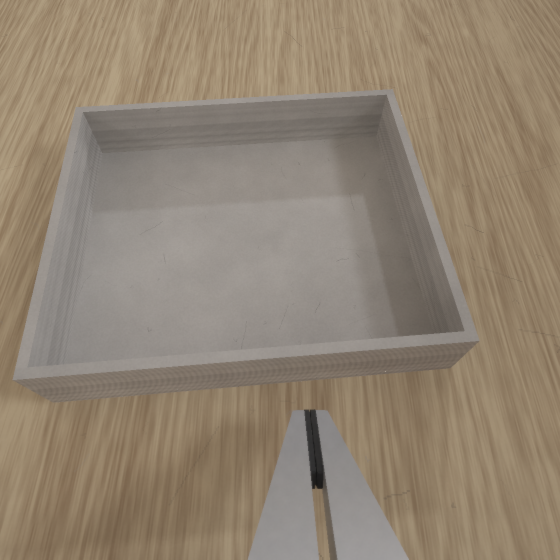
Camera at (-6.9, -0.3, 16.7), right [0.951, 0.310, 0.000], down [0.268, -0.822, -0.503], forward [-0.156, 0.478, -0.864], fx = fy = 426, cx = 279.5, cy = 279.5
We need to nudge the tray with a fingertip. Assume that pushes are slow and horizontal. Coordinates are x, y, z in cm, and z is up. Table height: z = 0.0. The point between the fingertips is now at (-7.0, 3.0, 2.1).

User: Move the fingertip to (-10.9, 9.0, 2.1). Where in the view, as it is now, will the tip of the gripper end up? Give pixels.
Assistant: (257, 246)

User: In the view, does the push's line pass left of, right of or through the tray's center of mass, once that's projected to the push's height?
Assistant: Through it

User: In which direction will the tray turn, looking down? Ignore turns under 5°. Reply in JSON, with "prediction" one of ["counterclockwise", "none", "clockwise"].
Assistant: {"prediction": "none"}

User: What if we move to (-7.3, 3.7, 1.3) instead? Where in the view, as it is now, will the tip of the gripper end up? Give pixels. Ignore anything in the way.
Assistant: (303, 400)

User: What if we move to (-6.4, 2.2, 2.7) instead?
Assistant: (319, 443)
